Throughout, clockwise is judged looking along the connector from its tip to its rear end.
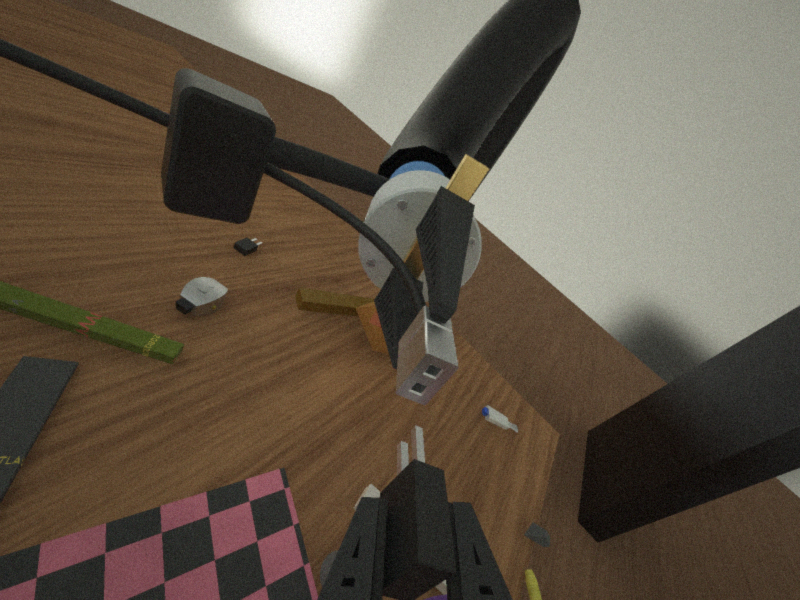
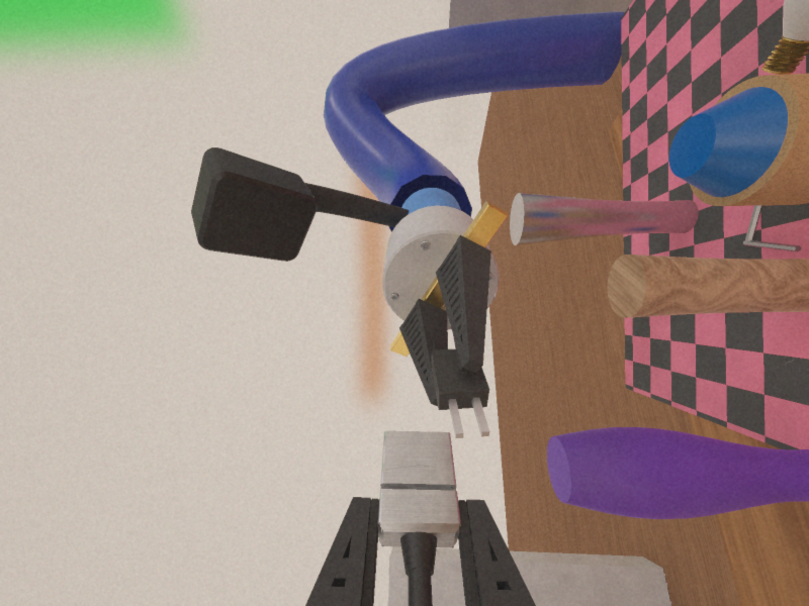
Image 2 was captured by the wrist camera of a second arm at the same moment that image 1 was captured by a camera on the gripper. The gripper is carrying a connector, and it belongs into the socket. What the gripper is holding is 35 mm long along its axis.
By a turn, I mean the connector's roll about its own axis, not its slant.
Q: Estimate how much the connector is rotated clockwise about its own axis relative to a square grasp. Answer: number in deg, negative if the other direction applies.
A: -29
